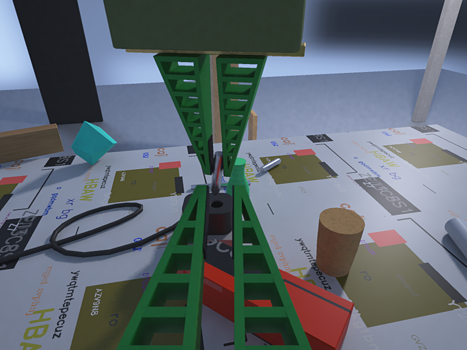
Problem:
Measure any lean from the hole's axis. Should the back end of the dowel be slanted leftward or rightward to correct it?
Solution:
It should be slanted leftward.
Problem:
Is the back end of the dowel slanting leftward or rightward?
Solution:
It slants rightward.
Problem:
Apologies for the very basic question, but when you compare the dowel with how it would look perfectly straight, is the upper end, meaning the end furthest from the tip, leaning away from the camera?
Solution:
No
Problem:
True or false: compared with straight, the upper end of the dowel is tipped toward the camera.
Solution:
True
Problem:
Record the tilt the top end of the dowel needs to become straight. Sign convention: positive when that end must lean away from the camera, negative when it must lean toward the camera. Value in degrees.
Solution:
6°
